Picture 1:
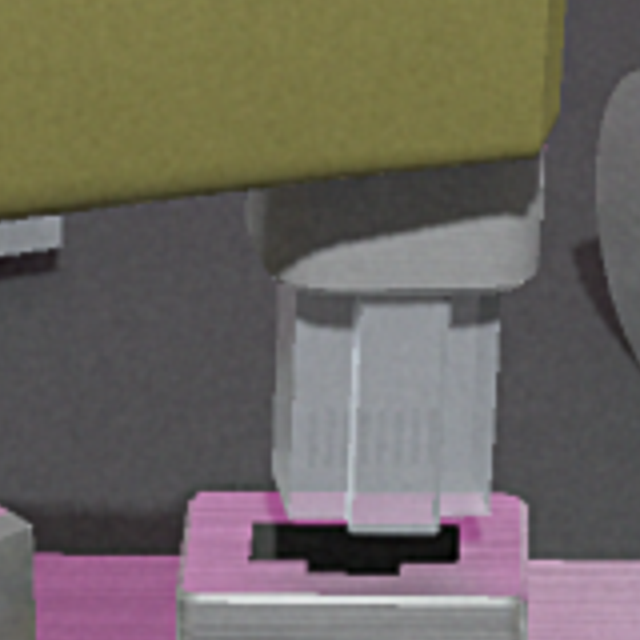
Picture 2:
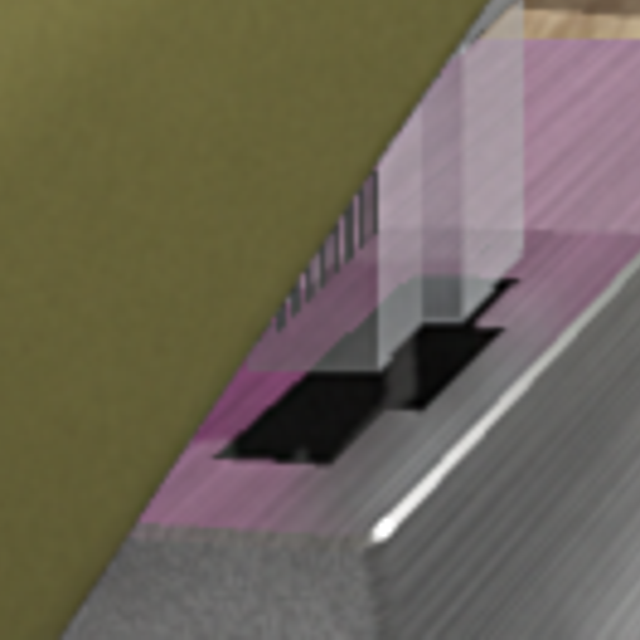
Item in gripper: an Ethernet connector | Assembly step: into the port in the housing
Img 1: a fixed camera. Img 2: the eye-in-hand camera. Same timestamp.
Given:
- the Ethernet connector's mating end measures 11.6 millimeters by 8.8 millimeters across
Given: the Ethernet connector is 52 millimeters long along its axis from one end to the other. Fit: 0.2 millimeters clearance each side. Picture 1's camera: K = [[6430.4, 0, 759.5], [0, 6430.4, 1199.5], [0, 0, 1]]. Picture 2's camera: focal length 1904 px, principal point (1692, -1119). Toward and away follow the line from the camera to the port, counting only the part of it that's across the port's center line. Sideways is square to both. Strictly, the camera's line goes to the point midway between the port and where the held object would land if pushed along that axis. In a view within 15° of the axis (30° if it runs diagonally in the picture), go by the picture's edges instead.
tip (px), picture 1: (380, 496)
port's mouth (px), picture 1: (355, 543)
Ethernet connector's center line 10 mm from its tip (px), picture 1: (387, 334)
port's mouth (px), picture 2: (373, 364)
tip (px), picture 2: (391, 290)
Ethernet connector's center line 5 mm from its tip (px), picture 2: (391, 195)
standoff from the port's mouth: 2.8 mm
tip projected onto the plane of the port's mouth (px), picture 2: (397, 342)
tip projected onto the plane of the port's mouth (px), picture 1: (380, 543)

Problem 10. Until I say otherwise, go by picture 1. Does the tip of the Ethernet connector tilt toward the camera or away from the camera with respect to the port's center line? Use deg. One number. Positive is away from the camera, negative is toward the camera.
6

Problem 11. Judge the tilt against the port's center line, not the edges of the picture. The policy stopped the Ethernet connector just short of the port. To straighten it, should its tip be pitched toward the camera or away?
Its tip should be pitched toward the camera.

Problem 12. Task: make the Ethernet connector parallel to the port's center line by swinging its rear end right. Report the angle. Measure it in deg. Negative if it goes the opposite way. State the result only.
-2

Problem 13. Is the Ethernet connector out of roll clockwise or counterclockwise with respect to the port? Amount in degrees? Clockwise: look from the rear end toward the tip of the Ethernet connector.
10° counterclockwise

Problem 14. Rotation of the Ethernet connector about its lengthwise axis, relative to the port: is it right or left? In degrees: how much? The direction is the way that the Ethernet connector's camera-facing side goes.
10° right

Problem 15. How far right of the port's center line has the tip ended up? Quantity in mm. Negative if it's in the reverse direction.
1.4

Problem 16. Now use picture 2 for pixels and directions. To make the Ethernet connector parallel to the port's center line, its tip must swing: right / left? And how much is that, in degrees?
6° right

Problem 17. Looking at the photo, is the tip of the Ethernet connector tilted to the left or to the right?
To the left.
